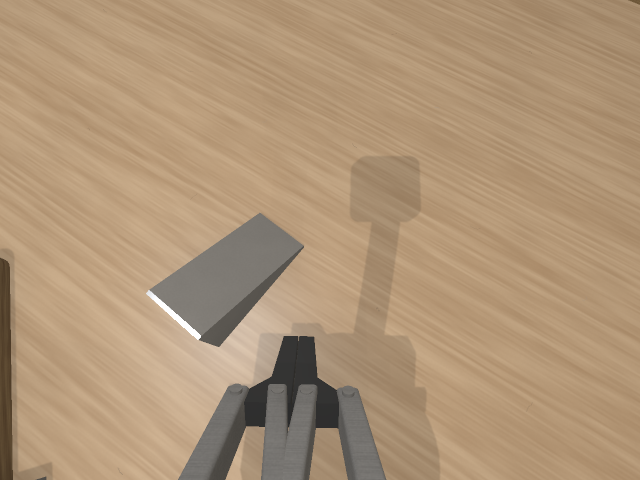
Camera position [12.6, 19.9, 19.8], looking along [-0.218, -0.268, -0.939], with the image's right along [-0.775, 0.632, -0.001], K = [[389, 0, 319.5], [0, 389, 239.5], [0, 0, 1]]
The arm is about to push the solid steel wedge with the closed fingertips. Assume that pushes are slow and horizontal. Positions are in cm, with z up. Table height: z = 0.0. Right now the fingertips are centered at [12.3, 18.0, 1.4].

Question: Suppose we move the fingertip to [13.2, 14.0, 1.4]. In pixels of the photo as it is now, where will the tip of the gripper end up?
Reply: [232, 291]

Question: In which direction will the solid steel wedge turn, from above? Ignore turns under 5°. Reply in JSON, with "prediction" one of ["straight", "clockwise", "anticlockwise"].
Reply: {"prediction": "straight"}
